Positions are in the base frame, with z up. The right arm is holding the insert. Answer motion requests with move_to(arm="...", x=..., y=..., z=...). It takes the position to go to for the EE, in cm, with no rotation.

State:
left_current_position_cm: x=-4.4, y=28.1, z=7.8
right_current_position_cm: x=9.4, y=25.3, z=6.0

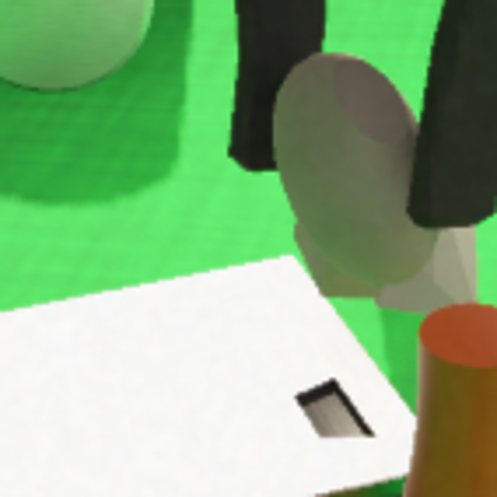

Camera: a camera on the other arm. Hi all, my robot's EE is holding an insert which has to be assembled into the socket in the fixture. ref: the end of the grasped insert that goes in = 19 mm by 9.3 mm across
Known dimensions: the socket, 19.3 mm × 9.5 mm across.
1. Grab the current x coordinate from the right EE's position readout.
9.4 cm
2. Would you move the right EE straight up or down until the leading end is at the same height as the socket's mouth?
move_to(arm="right", x=9.4, y=25.3, z=3.0)
